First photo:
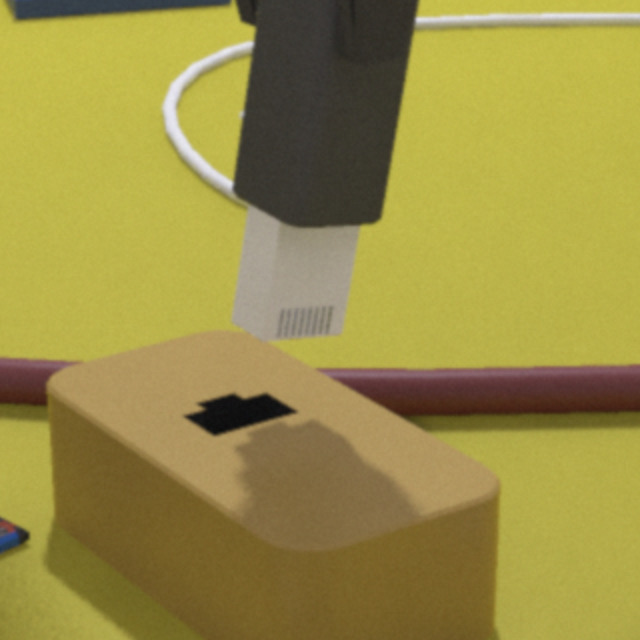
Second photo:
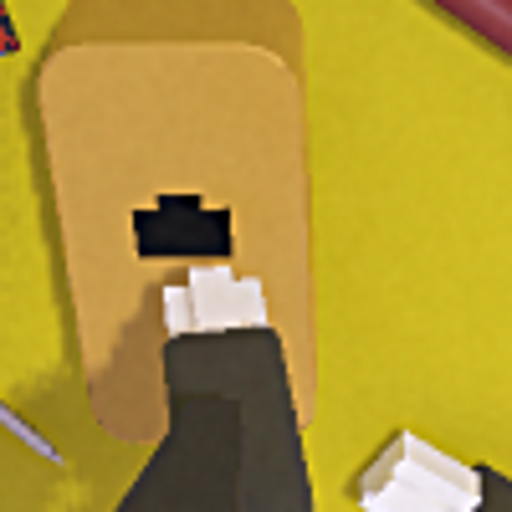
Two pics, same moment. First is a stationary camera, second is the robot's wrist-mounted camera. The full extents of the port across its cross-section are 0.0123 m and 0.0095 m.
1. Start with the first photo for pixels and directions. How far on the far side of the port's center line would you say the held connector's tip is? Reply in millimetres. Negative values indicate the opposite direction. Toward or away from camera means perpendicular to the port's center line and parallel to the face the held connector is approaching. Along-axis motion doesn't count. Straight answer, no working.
-0.5

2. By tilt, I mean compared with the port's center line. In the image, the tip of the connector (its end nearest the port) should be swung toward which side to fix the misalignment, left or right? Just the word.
right

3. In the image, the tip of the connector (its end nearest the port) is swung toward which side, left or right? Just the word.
left

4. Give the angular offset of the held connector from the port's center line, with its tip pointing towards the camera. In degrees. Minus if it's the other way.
3

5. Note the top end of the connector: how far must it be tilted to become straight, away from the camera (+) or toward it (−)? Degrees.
-3°

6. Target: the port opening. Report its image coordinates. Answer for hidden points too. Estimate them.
(240, 414)

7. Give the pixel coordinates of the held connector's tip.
(286, 329)

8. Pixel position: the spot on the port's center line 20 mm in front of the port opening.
(238, 259)

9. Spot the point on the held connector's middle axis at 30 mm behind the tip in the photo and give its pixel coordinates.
(325, 82)

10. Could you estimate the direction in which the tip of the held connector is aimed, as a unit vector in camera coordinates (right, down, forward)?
[-0.13, 0.91, 0.39]

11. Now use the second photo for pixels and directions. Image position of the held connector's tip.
(213, 304)

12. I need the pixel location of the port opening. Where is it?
(183, 234)

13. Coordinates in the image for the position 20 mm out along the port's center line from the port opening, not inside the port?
(167, 321)

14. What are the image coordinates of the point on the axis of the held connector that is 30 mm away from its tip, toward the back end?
(237, 459)

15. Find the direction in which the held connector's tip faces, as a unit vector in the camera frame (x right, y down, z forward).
[-0.21, -0.64, 0.74]

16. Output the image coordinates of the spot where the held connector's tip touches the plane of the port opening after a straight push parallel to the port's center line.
(219, 256)

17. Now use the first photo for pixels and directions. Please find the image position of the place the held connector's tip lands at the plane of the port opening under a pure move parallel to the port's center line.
(286, 415)

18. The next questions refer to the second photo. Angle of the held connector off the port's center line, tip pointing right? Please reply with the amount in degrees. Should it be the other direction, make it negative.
-10

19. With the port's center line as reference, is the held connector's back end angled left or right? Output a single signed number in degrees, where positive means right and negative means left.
10

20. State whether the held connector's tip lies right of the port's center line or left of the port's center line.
right
